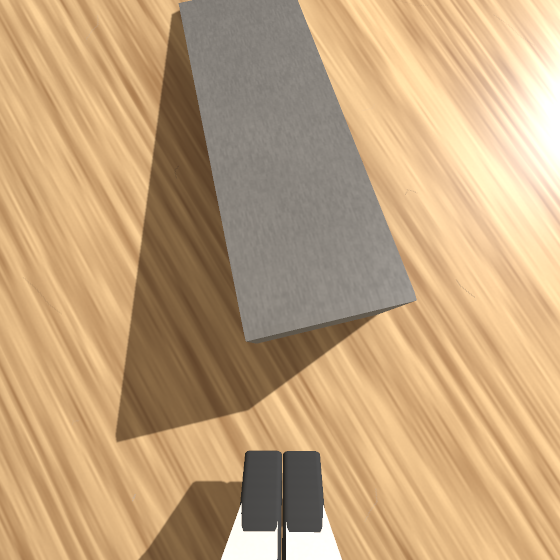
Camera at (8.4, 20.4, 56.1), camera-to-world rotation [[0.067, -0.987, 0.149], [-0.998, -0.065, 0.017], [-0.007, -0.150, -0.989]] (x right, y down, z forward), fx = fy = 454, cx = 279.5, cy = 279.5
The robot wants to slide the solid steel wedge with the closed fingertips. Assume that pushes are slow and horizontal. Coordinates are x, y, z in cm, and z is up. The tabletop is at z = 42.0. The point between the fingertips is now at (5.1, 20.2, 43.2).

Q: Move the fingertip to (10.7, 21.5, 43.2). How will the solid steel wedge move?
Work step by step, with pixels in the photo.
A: The push goes from (282, 474) to (250, 266).
In the photo, it goes mostly up.
The center of mass is at (286, 186).
The push's line passes left of the center of mass.
Pushing up, left of the center of mass, turns it clockwise.
Answer: It slides, and turns clockwise by about 10° (seen from above).
